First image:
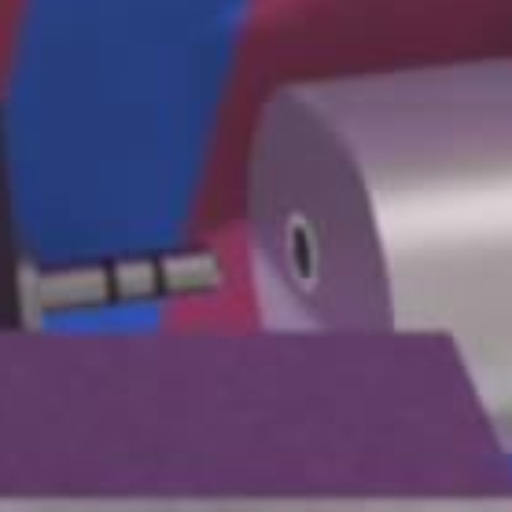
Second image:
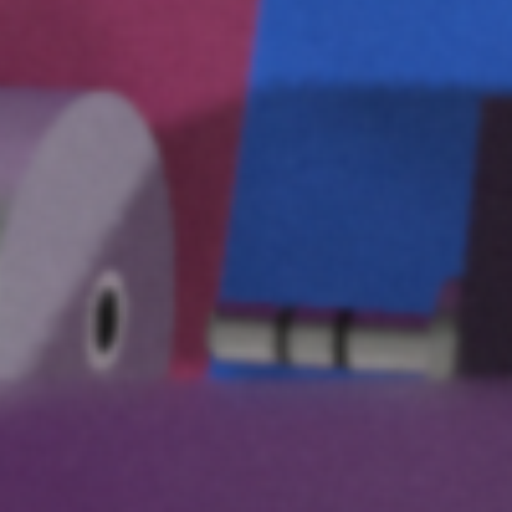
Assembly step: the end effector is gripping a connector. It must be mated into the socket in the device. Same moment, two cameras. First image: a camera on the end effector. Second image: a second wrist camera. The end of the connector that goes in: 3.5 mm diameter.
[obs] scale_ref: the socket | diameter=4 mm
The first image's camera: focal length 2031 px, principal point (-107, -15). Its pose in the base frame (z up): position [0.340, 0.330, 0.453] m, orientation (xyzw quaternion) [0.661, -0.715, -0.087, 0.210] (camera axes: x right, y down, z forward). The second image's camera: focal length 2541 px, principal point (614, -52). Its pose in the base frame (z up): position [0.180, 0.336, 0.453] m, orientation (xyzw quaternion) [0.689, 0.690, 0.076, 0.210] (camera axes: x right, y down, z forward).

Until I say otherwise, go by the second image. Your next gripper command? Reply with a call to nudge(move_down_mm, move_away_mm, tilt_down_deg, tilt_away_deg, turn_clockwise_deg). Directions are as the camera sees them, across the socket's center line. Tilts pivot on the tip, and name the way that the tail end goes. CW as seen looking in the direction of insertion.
nudge(-0.1, 0.2, 0, 0, 0)
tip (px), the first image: (214, 266)
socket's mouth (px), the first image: (302, 252)
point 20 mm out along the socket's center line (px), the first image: (38, 288)
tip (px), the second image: (214, 329)
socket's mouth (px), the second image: (105, 320)
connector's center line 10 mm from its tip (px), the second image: (378, 341)
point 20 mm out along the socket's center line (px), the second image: (433, 343)
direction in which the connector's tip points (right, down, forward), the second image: [-0.98, -0.04, 0.18]
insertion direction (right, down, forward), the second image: [-0.98, -0.04, 0.18]
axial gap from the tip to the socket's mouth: 6.8 mm
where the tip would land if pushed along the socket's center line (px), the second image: (104, 321)
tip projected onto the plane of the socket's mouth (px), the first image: (303, 254)

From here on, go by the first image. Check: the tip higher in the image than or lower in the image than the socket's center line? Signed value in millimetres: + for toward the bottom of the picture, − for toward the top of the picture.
0.1

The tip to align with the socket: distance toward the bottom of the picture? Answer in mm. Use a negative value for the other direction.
-0.1
